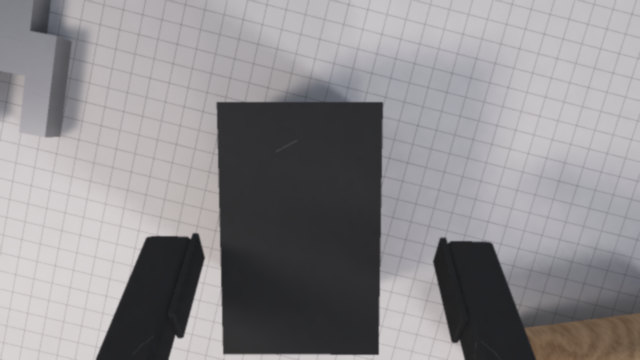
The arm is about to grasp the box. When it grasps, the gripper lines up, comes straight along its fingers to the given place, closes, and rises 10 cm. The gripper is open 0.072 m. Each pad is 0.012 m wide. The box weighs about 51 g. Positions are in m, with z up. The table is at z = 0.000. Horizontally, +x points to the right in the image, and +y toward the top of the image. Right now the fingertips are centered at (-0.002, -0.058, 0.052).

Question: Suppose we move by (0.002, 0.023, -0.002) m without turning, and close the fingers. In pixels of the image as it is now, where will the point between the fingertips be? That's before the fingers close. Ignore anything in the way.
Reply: (324, 170)

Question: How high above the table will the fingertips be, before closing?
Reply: 0.050 m

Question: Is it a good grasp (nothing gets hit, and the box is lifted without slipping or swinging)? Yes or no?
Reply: Yes
